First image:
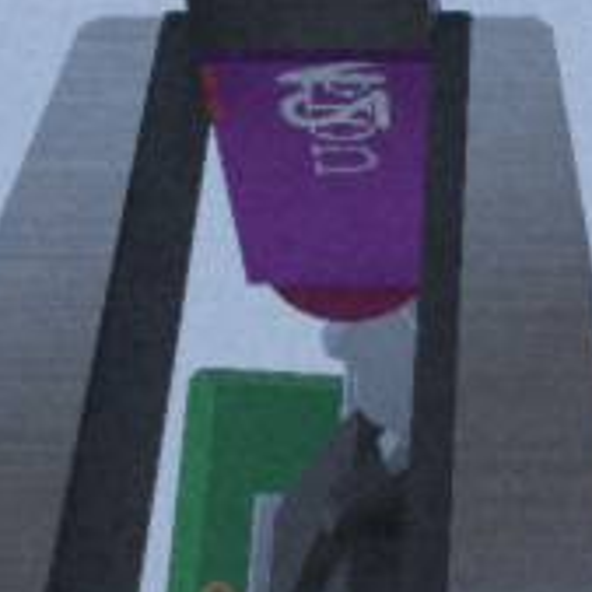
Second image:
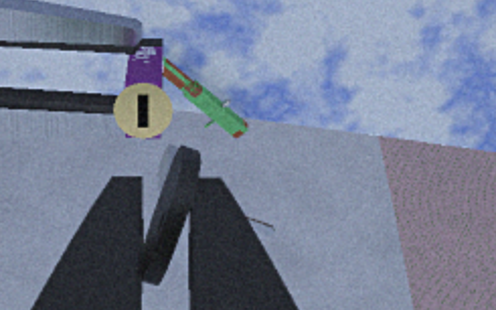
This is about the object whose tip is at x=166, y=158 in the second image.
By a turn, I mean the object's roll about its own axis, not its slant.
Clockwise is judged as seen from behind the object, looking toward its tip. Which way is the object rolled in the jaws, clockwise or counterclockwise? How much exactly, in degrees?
19 deg clockwise
